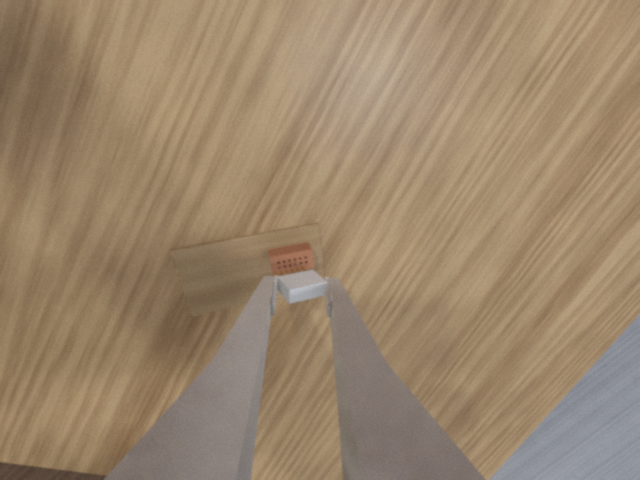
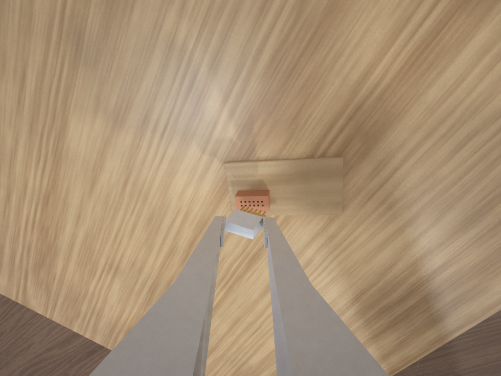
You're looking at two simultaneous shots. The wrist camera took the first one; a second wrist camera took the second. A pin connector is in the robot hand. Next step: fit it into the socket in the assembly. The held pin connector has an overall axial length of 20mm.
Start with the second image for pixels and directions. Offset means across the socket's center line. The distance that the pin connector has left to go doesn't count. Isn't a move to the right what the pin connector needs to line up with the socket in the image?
No
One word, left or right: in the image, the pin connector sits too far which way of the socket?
right
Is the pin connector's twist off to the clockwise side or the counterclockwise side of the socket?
clockwise
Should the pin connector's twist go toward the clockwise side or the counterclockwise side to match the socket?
counterclockwise
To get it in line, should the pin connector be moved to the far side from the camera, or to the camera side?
To the far side from the camera, 1 mm.
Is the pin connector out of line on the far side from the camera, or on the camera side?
On the camera side, 1 mm.
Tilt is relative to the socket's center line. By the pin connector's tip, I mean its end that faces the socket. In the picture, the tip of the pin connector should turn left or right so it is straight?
left
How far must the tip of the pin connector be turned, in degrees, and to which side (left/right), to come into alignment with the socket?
14 degrees, left
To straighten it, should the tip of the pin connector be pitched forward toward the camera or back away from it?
The tip should be pitched back away from the camera.
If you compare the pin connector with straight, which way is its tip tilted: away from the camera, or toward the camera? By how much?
Toward the camera, 6 degrees
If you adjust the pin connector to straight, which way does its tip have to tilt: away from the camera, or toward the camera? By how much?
Away from the camera, 6 degrees
